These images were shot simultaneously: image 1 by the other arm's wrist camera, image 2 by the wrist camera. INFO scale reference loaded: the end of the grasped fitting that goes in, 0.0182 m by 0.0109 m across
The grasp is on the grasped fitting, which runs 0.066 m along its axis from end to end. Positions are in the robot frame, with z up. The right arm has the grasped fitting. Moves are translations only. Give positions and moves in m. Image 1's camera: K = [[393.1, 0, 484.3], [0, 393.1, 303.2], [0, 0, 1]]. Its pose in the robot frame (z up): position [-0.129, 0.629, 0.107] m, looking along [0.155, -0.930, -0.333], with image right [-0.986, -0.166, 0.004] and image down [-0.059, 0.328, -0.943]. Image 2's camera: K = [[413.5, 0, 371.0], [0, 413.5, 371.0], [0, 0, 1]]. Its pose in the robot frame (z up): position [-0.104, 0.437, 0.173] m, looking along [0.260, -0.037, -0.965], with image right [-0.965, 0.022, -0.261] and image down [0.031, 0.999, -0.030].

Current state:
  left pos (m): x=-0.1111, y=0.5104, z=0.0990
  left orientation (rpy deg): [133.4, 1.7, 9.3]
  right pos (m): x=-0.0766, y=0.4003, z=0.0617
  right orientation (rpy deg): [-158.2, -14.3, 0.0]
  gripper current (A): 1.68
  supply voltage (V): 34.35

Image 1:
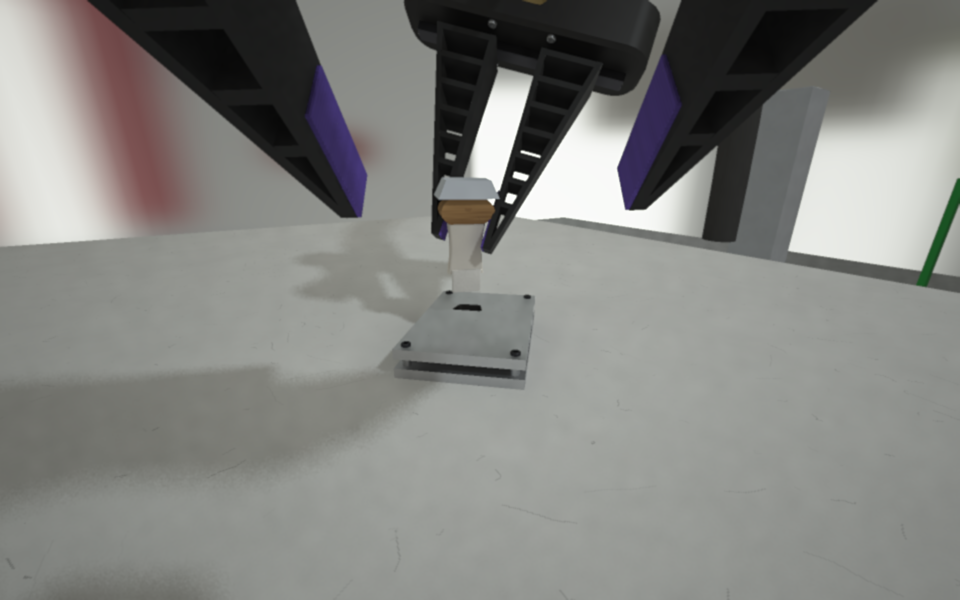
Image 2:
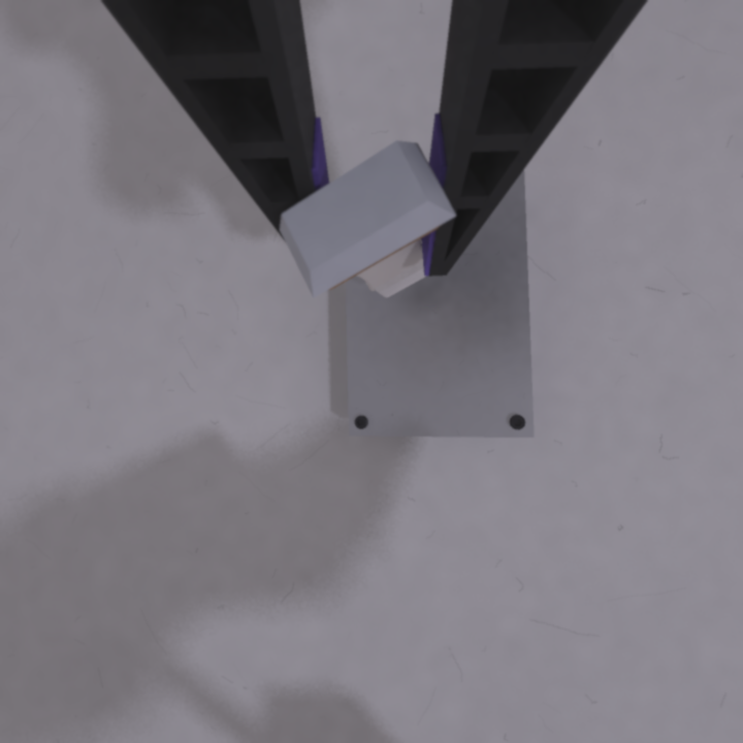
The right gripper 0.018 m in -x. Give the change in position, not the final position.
x=-0.0180, y=0.0000, z=0.0000
